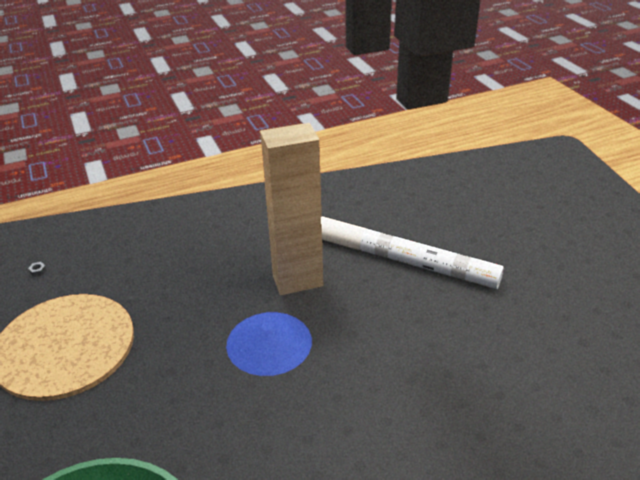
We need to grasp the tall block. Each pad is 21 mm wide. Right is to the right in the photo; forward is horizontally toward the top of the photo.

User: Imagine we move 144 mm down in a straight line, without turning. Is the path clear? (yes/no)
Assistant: yes
